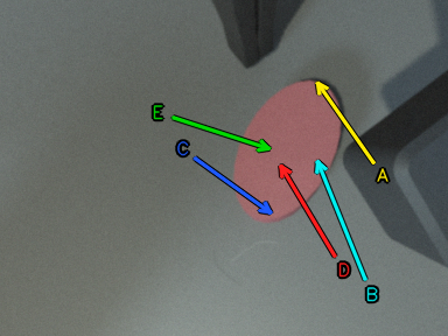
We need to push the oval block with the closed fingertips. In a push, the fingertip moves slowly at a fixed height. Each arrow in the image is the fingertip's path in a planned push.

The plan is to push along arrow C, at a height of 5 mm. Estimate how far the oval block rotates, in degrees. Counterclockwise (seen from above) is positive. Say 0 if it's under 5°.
36
